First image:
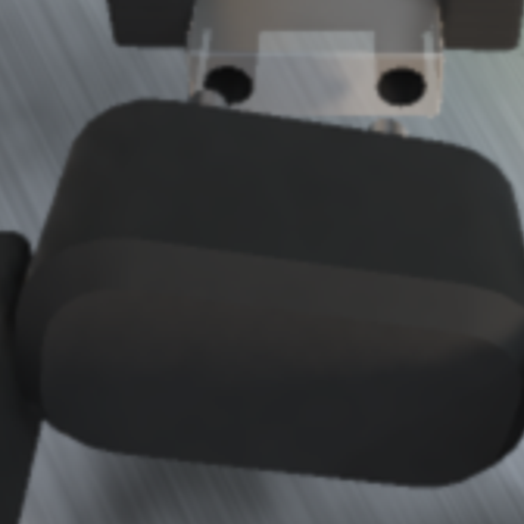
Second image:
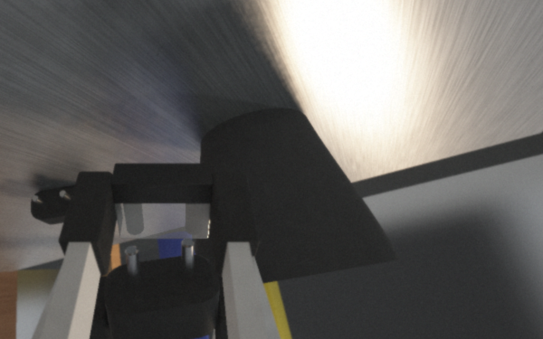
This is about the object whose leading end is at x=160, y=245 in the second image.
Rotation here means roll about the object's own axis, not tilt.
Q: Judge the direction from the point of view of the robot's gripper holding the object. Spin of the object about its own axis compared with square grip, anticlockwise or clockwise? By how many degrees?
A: 10 degrees clockwise

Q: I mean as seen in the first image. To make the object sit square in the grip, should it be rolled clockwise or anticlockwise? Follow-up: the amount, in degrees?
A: 10 degrees anticlockwise

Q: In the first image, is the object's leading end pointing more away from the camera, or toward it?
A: away

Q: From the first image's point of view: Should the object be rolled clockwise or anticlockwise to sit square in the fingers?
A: anticlockwise

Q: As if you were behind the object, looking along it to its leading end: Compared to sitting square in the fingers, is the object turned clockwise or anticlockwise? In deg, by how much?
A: 10 degrees clockwise
